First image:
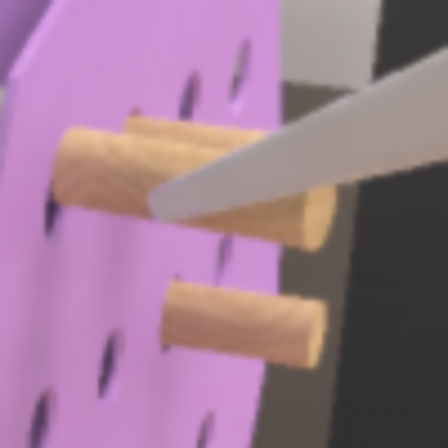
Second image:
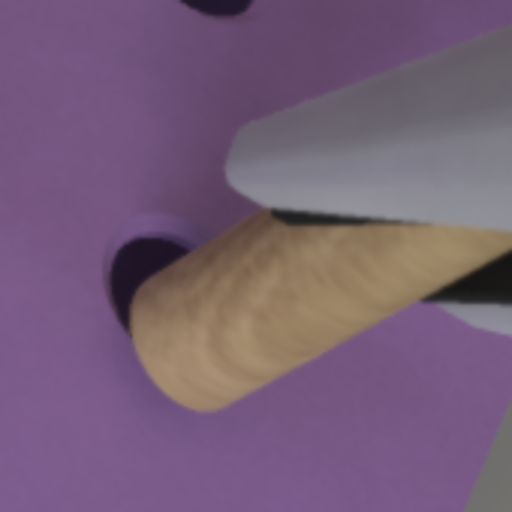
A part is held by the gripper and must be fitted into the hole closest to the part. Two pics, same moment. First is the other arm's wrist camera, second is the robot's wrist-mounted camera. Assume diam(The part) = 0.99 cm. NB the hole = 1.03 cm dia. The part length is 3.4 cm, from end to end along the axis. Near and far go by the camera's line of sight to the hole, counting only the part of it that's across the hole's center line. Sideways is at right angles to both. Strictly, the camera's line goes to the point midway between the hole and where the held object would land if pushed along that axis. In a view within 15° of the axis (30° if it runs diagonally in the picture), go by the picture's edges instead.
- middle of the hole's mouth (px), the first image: [60, 199]
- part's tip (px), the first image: [69, 166]
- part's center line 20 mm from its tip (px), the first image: [214, 190]
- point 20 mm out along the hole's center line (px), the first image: [213, 220]
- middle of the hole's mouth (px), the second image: [181, 292]
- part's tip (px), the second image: [188, 342]
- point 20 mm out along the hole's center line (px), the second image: [348, 143]
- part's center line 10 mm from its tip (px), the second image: [290, 282]
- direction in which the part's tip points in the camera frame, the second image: [-0.68, 0.40, 0.61]
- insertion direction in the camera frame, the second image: [-0.55, 0.47, 0.69]
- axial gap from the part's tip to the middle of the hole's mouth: 1.0 mm
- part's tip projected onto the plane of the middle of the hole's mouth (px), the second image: [180, 348]
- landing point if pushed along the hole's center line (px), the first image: [62, 165]
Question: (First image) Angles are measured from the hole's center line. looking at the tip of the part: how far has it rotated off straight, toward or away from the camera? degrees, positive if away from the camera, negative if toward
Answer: +9°
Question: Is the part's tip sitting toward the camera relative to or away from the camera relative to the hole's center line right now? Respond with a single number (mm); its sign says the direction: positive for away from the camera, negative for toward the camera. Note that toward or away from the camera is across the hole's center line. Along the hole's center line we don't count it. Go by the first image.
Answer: -1.3
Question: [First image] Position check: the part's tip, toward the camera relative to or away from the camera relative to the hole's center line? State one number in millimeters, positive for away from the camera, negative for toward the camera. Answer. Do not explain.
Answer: -1.3
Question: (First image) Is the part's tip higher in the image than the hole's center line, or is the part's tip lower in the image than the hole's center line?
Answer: higher
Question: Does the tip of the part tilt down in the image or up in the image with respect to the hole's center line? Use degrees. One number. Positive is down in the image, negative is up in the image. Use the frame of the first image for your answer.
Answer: -2
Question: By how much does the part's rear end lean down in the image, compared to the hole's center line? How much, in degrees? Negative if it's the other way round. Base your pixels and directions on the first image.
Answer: +2
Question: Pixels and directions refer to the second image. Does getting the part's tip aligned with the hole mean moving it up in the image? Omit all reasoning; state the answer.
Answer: yes
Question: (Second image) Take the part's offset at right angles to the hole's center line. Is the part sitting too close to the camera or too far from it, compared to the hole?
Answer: Too close
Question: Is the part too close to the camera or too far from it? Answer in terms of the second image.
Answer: Too close
